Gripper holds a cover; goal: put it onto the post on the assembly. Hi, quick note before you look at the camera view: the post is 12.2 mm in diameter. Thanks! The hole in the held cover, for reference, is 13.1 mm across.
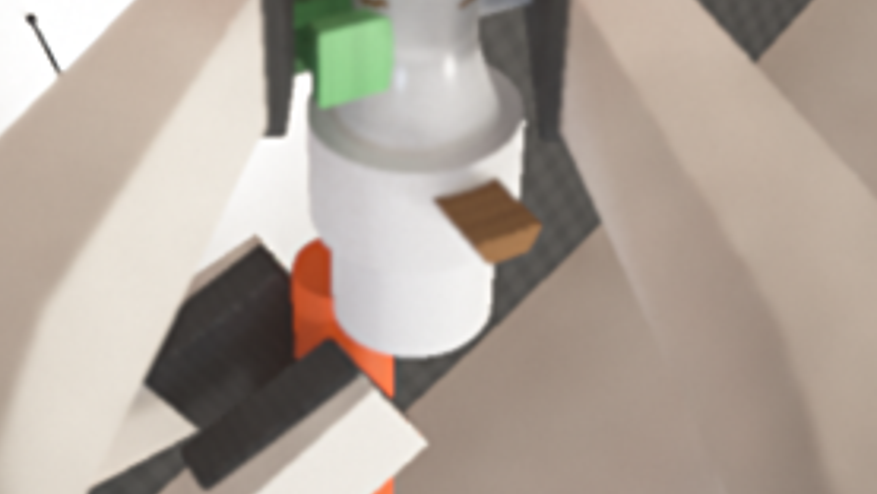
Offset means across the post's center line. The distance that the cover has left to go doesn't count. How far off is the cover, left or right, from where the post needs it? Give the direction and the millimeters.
8 mm right
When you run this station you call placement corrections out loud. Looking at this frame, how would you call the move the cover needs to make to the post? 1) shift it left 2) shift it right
1
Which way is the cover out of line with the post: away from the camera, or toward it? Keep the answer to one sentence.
It is out of line toward the camera.
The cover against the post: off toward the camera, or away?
toward the camera
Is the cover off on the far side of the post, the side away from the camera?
No
